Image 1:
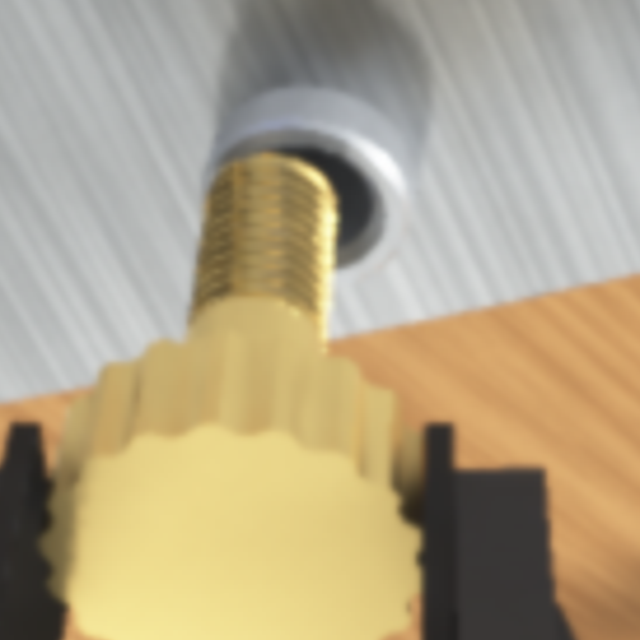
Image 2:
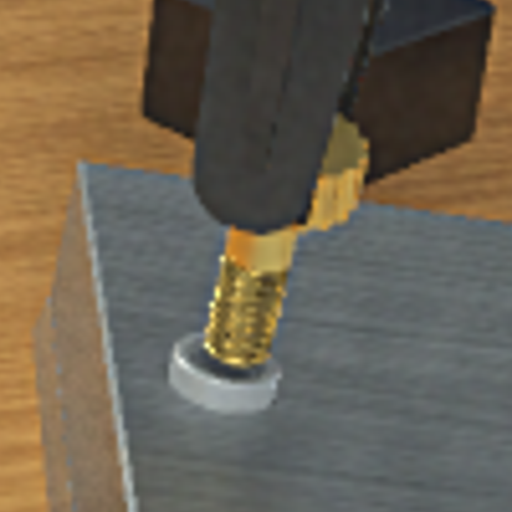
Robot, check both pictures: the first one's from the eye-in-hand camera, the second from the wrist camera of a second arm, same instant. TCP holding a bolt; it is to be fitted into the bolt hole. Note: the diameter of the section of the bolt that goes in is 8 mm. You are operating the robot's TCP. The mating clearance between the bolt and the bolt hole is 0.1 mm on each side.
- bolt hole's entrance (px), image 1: [303, 209]
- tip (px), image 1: [270, 204]
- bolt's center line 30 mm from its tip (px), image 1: [232, 562]
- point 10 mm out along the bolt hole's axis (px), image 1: [273, 314]
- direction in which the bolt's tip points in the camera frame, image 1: [0.00, -0.43, 0.90]
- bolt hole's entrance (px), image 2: [226, 357]
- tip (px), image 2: [236, 348]
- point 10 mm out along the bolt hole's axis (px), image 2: [244, 284]
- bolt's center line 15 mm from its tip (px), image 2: [260, 245]
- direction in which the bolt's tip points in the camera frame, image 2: [-0.11, 0.87, 0.49]
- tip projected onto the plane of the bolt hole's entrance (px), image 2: [235, 352]
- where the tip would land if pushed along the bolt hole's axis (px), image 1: [272, 198]
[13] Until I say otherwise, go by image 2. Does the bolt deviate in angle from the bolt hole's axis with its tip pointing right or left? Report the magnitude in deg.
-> 0°
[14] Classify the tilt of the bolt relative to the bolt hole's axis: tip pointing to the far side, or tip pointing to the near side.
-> far side
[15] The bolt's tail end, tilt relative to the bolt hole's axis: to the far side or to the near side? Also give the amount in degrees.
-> near side, 7°
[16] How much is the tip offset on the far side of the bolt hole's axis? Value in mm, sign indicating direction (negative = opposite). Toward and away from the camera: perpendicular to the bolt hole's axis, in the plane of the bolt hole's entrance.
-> 1.8
